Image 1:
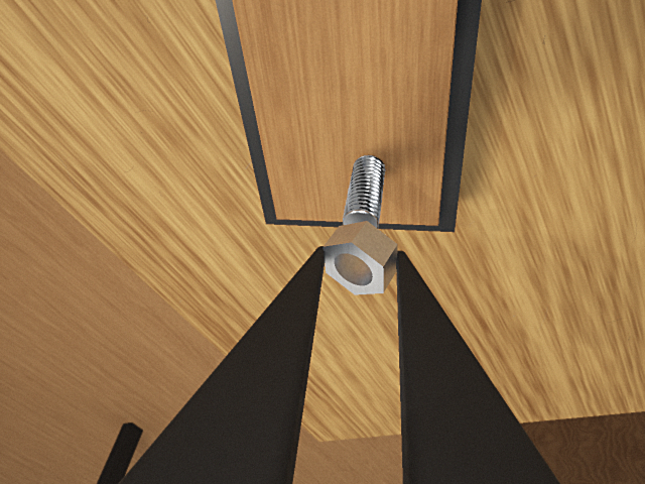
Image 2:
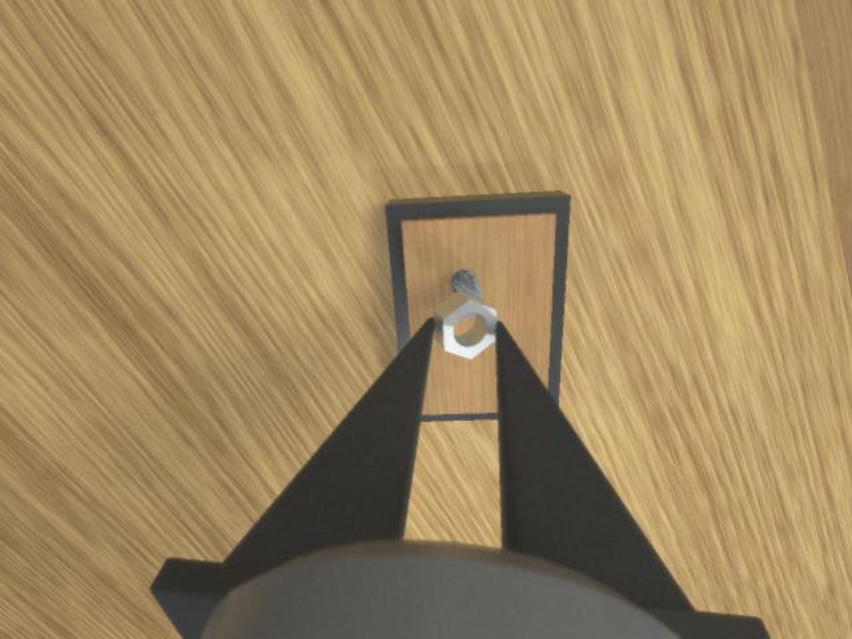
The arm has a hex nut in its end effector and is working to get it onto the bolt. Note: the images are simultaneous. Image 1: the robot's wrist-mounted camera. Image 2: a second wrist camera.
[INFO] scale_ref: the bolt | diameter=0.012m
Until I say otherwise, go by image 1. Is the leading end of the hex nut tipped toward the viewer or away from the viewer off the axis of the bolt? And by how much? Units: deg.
Toward, 2°
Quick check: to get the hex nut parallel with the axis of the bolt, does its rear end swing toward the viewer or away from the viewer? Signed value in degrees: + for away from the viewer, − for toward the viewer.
-2
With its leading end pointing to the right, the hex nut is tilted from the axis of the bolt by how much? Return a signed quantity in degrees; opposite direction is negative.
20
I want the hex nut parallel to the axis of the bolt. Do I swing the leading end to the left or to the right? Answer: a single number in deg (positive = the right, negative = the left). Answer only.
-20
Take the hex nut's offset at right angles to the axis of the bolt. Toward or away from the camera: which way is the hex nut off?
Toward the camera
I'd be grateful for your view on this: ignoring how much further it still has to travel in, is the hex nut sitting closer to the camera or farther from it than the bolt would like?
closer
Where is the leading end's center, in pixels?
(368, 247)
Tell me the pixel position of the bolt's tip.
(360, 224)
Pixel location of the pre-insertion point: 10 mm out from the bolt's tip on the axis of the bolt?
(356, 247)
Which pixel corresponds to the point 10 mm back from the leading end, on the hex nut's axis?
(353, 269)
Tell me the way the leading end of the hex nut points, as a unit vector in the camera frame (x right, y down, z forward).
[0.49, -0.63, 0.60]
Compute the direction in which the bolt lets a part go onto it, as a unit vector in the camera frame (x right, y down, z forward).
[0.16, -0.70, 0.69]
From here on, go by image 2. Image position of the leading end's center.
(459, 319)
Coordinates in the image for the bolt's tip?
(468, 305)
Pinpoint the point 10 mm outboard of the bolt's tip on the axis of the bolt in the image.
(469, 315)
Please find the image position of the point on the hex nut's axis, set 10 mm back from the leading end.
(470, 330)
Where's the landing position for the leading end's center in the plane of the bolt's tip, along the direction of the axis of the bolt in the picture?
(458, 308)
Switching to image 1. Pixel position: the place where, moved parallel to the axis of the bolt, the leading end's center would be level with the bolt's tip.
(371, 223)
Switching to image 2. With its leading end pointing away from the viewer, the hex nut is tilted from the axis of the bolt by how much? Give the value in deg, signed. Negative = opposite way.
-3
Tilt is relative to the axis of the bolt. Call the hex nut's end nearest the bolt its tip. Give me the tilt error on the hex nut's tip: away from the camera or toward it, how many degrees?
Toward the camera, 3°
